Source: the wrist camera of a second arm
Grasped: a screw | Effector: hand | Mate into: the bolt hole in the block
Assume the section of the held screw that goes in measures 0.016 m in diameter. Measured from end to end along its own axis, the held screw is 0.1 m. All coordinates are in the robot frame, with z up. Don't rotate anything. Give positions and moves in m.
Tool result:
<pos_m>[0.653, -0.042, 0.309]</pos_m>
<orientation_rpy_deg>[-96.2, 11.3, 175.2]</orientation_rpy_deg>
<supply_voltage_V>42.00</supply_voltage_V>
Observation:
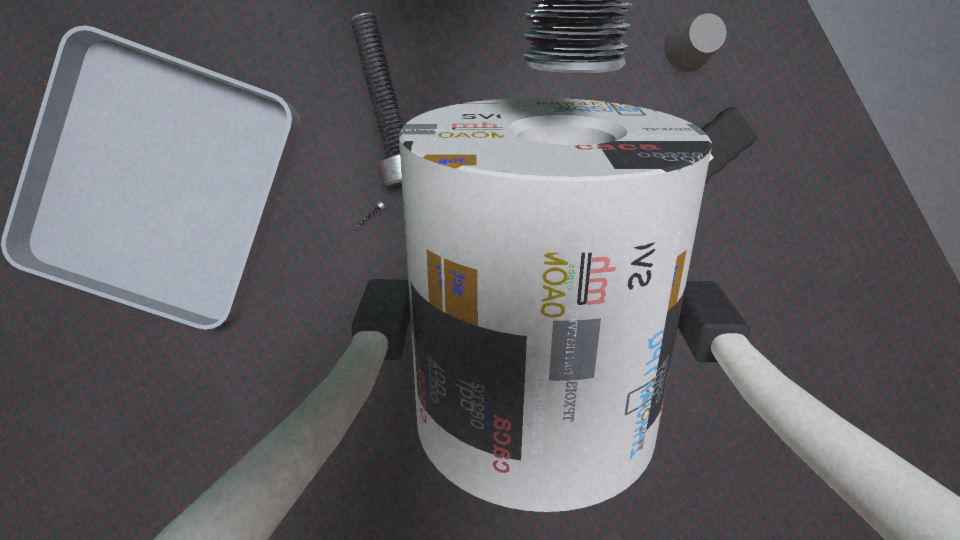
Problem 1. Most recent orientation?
[-96.2, 11.3, 175.2]
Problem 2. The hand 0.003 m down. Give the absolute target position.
[0.653, -0.042, 0.306]
